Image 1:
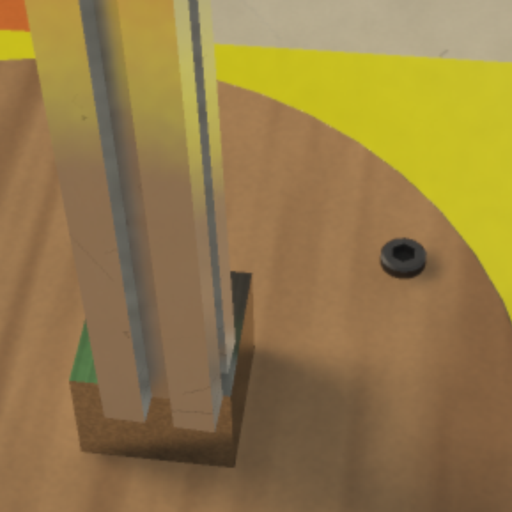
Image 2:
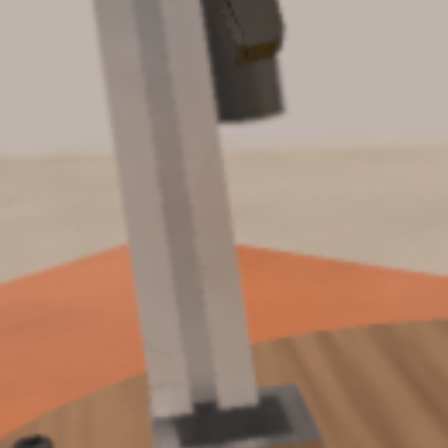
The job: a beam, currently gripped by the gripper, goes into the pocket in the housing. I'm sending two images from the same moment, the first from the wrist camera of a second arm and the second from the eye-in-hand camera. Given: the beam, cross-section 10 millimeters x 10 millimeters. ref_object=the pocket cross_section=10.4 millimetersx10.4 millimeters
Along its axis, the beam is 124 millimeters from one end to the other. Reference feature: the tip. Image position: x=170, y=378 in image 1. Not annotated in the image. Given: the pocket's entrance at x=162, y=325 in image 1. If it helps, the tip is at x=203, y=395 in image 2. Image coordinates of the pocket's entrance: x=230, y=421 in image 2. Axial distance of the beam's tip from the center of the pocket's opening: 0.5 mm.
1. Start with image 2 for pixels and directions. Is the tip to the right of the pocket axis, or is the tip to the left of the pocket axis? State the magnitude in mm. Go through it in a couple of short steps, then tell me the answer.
Tip at x=203, y=395, pocket at x=230, y=421
Gap along the axis ≈ 0.5 mm
Pushed straight in, it lands at x=204, y=400
Its miss has a component of 22.8 px to the left
Scale that way ≈ 10.41 px/mm
Offset = 22.8 / 10.41 = 2.2 mm
So: left, 2.2 mm
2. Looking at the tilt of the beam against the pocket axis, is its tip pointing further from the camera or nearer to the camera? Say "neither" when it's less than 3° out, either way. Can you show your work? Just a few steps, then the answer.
If it were straight, the beam would be seen about 70° from end-on
It's seen about 74° from end-on
Its top leans 74 - 70 = 4° further from the camera, so its tip points nearer to the camera
So: nearer
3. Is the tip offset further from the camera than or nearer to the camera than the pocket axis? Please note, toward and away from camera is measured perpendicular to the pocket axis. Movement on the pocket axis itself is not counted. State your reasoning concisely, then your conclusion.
Image 2: tip at x=203, y=395, pocket at x=230, y=421
Image 1: tip at x=170, y=378, pocket at x=162, y=325
Let g be the gap along the axis, d the offset away from image 2's camera, and s the offset to the right in image 2
s ≈ -2.2 mm
In image 2 it looks 2.7 mm out along the axis: 0.93 g + 0.36 d = 2.7
In image 1 it looks -4.8 mm out along the axis: 0.64 g - 0.73 d + 0.23 s = -4.8
Solving: g = 0.5 mm, d = 6.3 mm
So: further
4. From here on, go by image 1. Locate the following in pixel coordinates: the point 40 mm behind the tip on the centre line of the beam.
x=129, y=61
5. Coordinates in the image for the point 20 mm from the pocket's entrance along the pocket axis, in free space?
x=148, y=174
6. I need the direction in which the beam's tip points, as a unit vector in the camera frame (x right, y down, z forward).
[0.07, 0.64, 0.77]
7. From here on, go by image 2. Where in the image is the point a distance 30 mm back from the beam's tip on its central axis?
x=159, y=95
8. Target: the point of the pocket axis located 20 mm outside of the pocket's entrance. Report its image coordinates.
x=200, y=213
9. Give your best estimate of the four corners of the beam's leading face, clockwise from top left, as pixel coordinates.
x=153, y=388, x=250, y=375, x=258, y=403, x=153, y=418
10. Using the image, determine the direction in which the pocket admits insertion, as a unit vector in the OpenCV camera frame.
[0.15, 0.98, 0.09]
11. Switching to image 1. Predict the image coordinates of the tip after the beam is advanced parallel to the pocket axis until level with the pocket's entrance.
x=171, y=381
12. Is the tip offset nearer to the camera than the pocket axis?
yes
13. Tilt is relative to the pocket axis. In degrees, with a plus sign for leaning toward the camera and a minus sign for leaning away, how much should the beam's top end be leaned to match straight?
-4°
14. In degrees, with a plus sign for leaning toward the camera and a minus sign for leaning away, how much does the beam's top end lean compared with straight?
+4°
